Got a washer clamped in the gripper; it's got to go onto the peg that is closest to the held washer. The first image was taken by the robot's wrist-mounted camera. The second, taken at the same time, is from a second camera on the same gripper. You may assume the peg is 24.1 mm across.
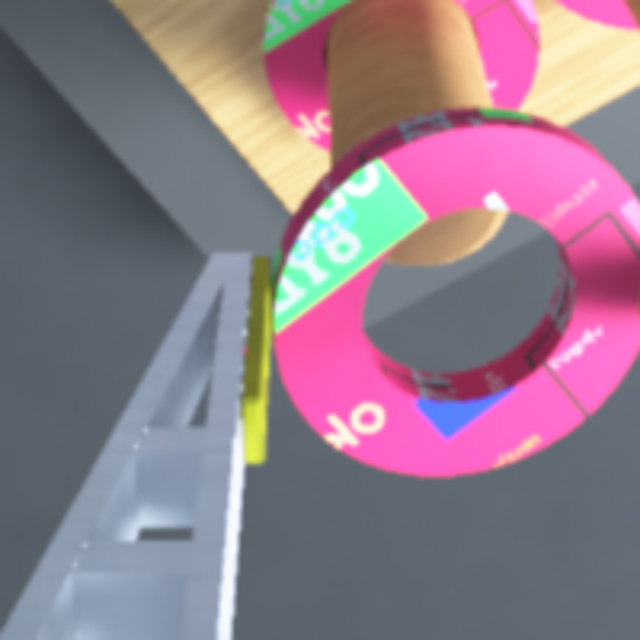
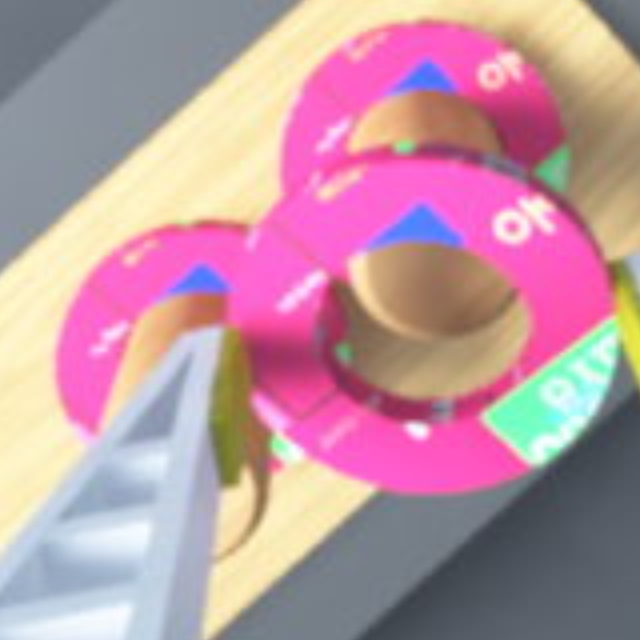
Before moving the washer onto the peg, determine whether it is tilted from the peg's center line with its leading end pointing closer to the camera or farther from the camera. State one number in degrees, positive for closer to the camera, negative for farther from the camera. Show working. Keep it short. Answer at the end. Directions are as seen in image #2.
Leading end at (426, 309)
10 mm back along its center line: (418, 359)
If it were straight, that would be at (432, 348)
The difference has a component of 9.5 px farther from the camera
At about 8.14 px/mm, that's 9.5 / 8.14 = 1.2 mm
Its rear end leans asin(1.2 / 10) = 7° that way, so its leading end points closer to the camera
=> 7
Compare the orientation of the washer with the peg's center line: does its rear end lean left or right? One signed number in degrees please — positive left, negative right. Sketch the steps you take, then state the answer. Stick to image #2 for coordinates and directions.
Leading end at (426, 309)
10 mm back along its center line: (418, 359)
If it were straight, that would be at (432, 348)
The difference has a component of 15.3 px left
At about 8.97 px/mm, that's 15.3 / 8.97 = 1.7 mm
Its rear end leans asin(1.7 / 10) = 10° that way, so its leading end points right
=> 10
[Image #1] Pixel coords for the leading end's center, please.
(457, 280)
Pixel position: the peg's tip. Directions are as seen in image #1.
(422, 202)
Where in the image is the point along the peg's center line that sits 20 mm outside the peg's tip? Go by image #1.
(437, 316)
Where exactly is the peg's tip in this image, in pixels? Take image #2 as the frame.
(443, 261)
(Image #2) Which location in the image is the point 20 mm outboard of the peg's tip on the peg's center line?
(456, 330)
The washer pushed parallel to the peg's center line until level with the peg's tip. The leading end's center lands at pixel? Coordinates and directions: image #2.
(420, 263)
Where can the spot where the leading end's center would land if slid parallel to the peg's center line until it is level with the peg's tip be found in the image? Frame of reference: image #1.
(444, 204)
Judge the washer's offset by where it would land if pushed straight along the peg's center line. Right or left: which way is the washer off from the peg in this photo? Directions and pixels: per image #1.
It's off to the right.
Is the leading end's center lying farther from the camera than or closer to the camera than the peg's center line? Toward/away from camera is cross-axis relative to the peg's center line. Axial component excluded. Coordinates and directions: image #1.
farther
